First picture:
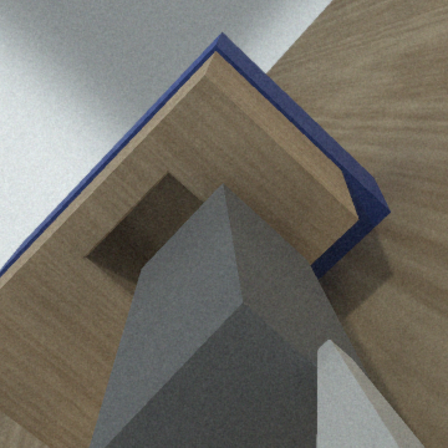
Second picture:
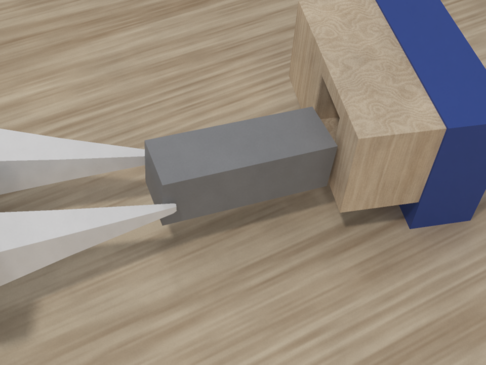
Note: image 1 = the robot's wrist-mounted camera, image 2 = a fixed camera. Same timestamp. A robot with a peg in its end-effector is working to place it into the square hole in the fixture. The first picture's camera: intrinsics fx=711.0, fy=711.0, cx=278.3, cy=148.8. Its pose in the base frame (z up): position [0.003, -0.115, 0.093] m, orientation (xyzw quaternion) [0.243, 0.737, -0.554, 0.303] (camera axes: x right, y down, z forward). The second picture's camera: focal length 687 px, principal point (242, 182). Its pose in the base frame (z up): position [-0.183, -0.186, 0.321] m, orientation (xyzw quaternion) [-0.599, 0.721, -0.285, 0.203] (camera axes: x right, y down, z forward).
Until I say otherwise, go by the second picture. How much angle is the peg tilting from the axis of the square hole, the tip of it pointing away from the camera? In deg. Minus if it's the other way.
8
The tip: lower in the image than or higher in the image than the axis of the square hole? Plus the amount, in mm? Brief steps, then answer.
Tip at (319, 146), square hole at (325, 119)
Gap along the axis ≈ 4.8 mm
Pushed straight in, it lands at (327, 145)
Its miss has a component of 26.5 px down in the image
Scale that way ≈ 1.77 px/mm
Offset = 26.5 / 1.77 = 15.0 mm
=> lower, 15.0 mm
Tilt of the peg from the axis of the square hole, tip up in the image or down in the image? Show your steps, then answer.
Tip at (319, 146)
50 mm back along its center line: (237, 164)
If it were straight, that would be at (233, 156)
The difference has a component of 8.2 px down in the image
At about 1.82 px/mm, that's 8.2 / 1.82 = 4.5 mm
Its back end leans asin(4.5 / 50) = 5° that way, so its tip points up in the image
=> up
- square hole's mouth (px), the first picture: (173, 256)
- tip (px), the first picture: (225, 264)
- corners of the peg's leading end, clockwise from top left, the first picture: (222, 182), (307, 260), (228, 343), (141, 268)
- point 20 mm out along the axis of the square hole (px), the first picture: (163, 288)
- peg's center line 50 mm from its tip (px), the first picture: (233, 332)
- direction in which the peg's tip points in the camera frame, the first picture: [-0.11, -0.12, 0.99]
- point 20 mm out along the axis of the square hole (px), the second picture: (291, 122)
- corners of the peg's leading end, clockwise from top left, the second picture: (312, 106), (337, 146), (326, 186), (303, 146)
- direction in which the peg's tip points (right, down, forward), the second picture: [0.93, -0.21, 0.30]
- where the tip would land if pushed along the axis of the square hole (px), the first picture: (226, 257)
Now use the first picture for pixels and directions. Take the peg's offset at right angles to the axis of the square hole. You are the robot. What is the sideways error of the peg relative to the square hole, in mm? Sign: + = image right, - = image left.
+14.7 mm
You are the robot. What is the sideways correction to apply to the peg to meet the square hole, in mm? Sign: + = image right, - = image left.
-14.7 mm
